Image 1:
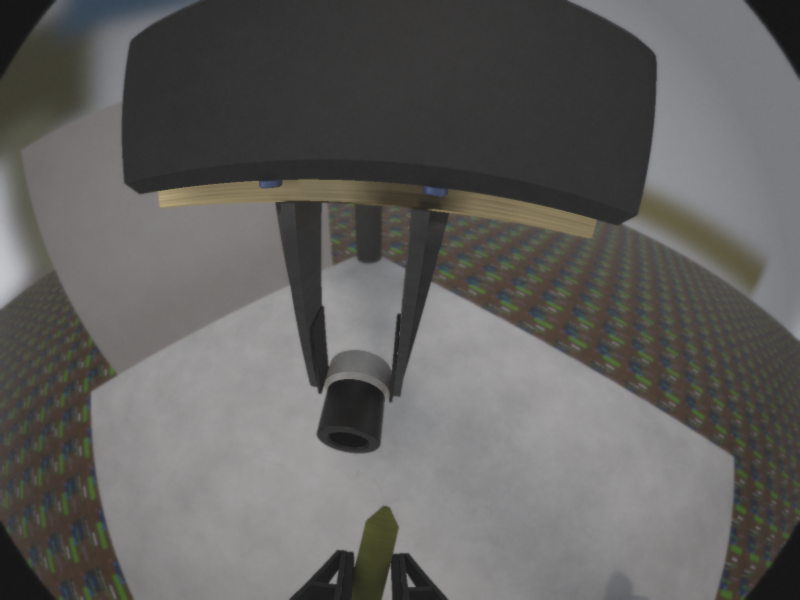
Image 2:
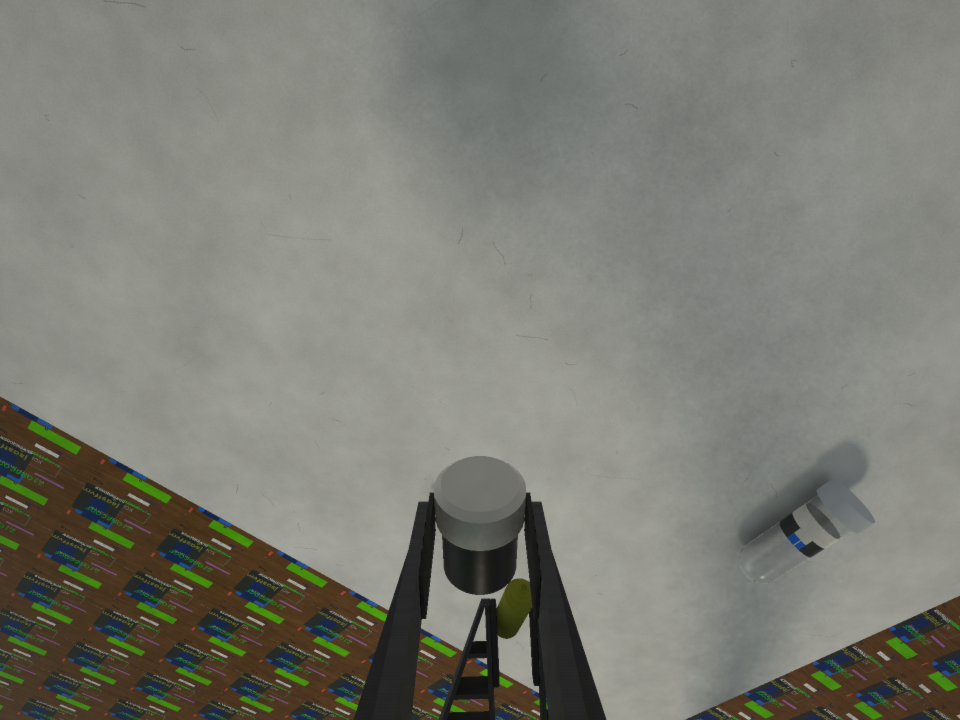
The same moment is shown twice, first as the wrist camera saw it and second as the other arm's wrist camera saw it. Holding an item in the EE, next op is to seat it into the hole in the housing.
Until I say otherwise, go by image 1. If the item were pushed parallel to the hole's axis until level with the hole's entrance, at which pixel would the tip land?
[390, 453]
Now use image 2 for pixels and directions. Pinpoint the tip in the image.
[524, 587]
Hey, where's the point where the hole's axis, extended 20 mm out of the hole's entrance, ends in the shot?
[480, 606]
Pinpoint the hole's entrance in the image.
[480, 563]
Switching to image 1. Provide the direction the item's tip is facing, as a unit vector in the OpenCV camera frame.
[0.19, -0.79, 0.59]
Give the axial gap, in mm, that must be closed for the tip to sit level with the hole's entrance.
19.2 mm
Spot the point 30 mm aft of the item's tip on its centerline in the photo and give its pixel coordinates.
[367, 588]
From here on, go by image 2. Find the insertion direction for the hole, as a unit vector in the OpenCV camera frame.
[0.00, -0.85, -0.53]
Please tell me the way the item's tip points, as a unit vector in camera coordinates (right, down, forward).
[0.13, -0.66, -0.74]
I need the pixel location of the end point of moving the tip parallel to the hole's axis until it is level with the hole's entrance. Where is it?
[526, 546]
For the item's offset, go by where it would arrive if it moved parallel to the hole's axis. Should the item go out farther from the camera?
No
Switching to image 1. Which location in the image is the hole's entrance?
[348, 441]
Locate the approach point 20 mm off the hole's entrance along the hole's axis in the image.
[338, 499]
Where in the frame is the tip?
[386, 506]
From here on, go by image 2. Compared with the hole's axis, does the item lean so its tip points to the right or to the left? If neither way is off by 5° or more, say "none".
right
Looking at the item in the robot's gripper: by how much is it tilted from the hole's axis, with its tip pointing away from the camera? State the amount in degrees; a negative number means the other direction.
-16
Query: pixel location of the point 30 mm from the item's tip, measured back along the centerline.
[508, 617]
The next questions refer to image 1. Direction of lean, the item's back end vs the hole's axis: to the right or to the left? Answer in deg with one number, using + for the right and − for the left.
-6
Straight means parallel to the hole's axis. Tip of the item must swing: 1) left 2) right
1
